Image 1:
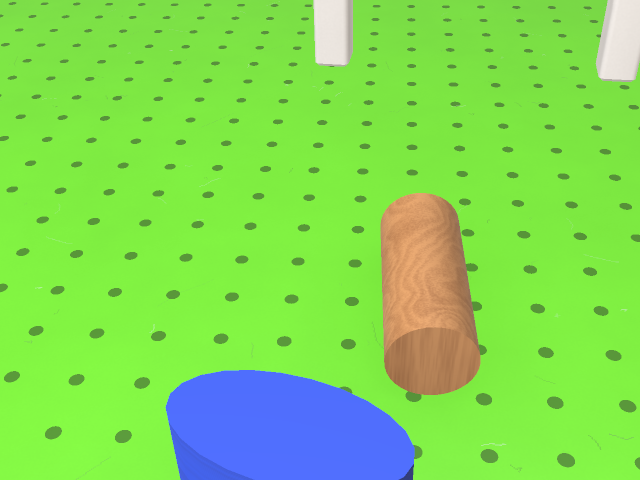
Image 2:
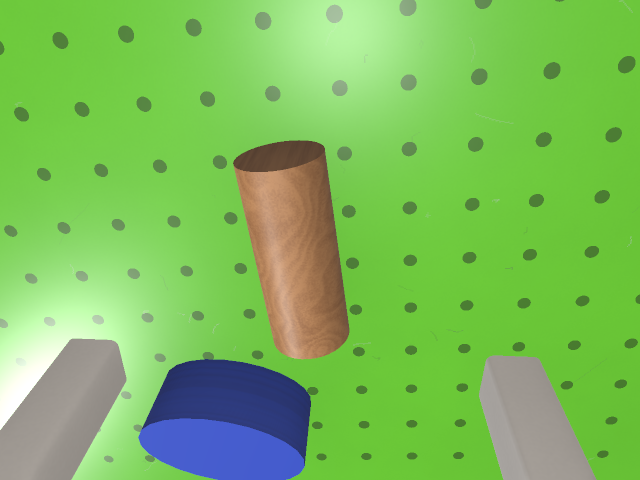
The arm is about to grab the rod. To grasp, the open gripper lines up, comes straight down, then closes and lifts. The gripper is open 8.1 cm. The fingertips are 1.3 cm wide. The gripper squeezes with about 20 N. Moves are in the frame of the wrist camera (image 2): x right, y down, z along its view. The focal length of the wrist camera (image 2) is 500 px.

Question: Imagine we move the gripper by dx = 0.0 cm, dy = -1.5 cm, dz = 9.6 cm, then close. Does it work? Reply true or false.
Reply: true
